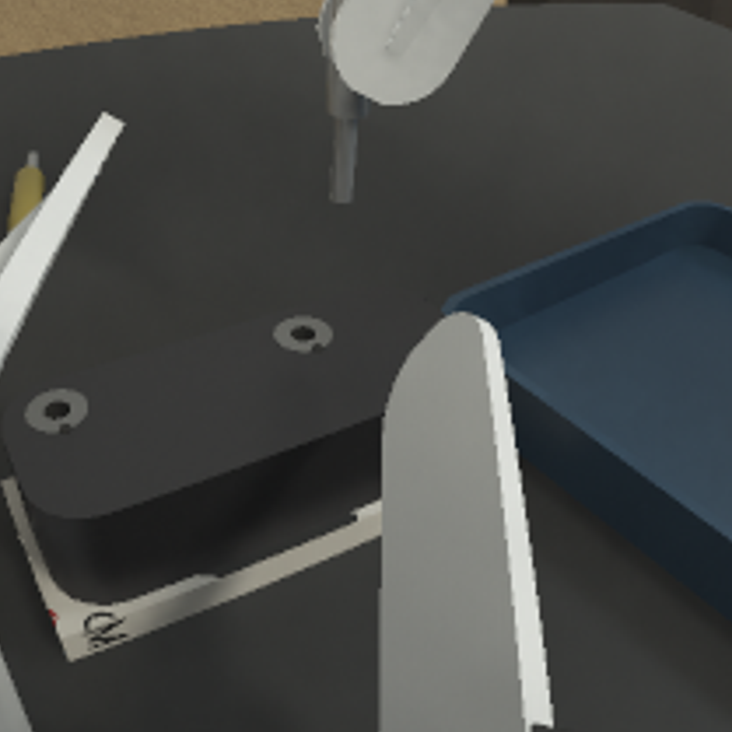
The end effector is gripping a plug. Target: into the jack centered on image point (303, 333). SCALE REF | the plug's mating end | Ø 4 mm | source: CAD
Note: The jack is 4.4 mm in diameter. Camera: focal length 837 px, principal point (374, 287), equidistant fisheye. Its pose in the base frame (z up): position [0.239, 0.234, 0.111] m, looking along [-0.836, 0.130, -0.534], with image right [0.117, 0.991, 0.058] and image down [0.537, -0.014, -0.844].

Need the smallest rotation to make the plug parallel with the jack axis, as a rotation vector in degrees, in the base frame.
[1, -3, 0]

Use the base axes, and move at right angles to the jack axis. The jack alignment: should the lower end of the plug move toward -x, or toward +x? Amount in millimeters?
+x, 17 mm

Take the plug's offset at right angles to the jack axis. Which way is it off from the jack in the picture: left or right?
Right

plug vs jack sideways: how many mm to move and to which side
6 mm, left

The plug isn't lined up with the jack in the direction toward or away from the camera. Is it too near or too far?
Too far

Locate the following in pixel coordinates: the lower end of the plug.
(340, 201)

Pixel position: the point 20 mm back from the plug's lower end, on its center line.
(348, 98)

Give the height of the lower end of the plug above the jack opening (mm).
17 mm

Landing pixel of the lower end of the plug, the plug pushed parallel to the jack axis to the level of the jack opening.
(337, 282)

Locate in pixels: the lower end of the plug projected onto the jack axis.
(304, 246)

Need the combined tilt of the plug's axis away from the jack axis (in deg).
4 deg
